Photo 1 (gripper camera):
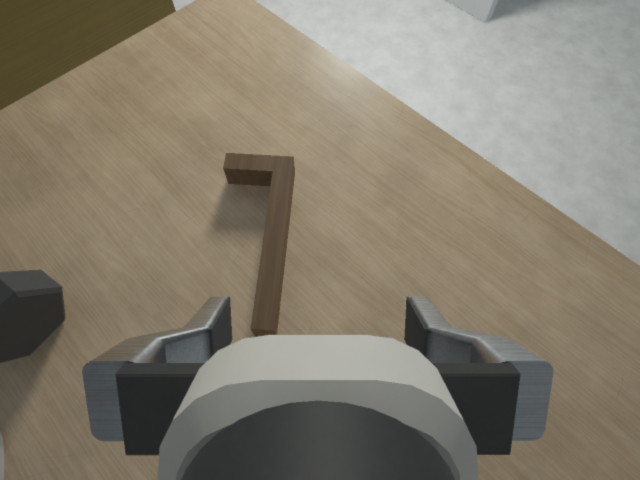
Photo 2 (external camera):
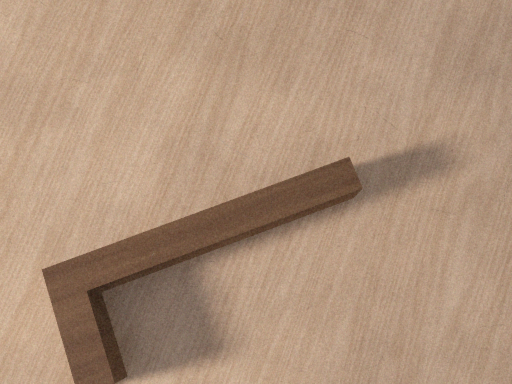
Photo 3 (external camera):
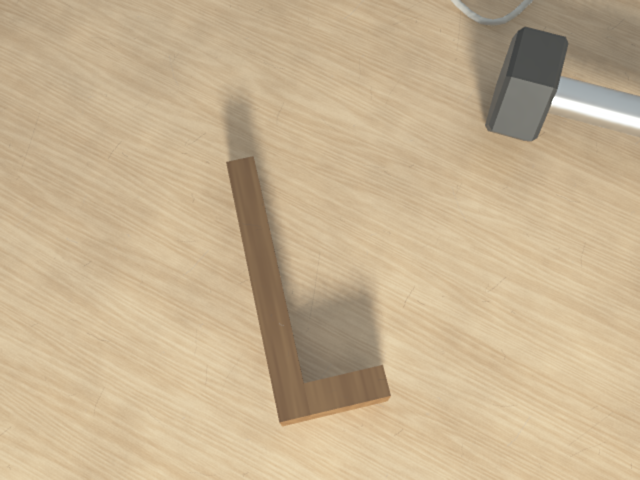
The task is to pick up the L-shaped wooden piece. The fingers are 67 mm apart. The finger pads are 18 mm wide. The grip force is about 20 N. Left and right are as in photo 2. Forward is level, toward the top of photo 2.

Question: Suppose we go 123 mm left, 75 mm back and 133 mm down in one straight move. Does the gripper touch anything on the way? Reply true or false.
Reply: false
